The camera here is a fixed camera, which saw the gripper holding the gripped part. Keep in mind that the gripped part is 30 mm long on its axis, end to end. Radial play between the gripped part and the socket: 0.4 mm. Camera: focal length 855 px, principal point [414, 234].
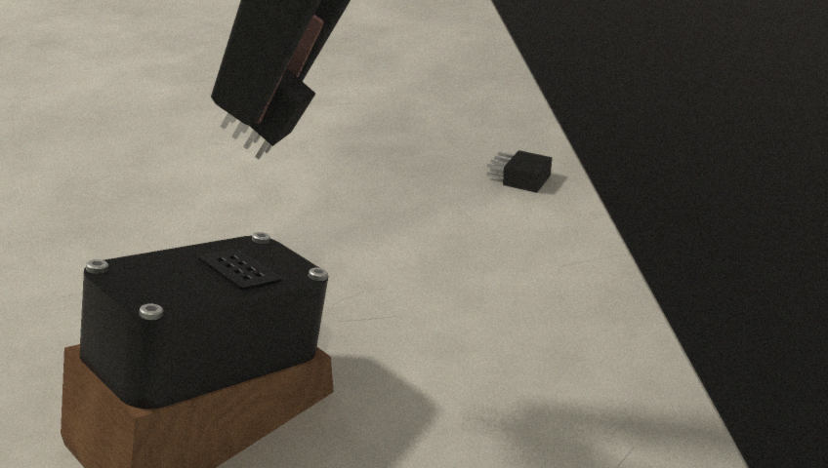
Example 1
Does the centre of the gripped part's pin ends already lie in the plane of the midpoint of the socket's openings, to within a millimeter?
no

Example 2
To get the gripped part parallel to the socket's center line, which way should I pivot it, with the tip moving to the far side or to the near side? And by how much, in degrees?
27° to the near side

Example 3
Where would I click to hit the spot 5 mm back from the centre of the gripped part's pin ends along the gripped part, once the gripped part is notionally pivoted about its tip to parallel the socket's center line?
[246, 124]

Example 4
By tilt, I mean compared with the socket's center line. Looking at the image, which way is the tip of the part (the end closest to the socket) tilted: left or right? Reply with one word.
left

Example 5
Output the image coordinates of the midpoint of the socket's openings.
[239, 266]

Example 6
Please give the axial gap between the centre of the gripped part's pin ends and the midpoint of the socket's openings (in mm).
44

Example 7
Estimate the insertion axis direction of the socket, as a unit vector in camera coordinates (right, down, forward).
[-0.18, 0.92, 0.36]

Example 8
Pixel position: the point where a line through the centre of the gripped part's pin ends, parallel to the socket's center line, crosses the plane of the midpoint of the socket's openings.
[230, 257]

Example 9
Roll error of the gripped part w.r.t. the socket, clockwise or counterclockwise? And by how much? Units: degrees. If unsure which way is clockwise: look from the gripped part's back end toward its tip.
25° counterclockwise

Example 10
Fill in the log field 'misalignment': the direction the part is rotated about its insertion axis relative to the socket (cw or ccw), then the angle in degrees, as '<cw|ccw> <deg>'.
ccw 25

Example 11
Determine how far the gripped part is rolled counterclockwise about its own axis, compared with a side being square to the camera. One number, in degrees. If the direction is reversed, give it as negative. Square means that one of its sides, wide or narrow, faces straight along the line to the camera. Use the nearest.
-16

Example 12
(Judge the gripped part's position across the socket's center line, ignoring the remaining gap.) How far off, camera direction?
7 mm too far from the camera.

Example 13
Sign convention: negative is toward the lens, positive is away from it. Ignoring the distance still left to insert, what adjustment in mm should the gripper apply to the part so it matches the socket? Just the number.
-7

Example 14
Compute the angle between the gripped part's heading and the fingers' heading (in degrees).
11

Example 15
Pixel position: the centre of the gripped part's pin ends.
[244, 139]

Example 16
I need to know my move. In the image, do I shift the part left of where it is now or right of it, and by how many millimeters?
Right of it, 3 mm

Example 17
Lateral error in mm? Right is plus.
-3 mm
